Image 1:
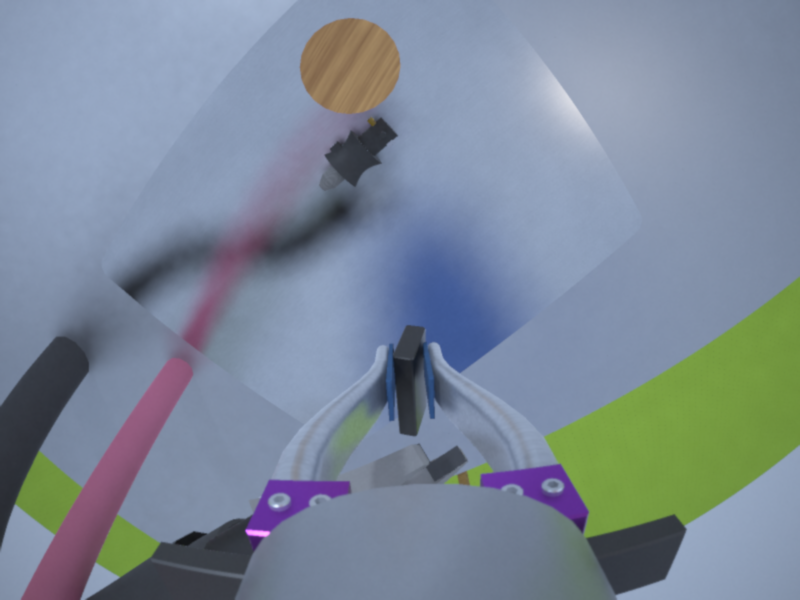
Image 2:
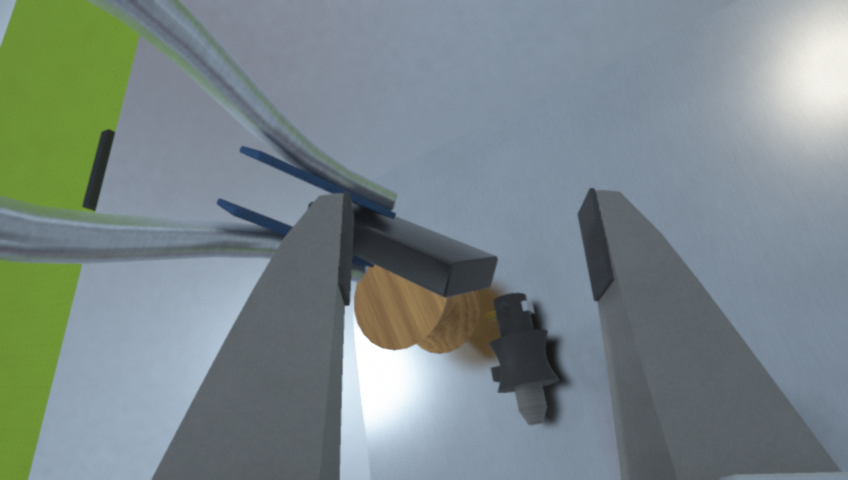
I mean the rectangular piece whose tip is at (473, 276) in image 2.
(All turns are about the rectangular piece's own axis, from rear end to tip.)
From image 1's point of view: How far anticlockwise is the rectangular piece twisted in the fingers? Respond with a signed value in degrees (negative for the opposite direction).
-17

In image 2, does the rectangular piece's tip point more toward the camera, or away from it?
toward

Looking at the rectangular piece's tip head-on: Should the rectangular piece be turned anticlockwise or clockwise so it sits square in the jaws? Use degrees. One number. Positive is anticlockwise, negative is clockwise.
-17
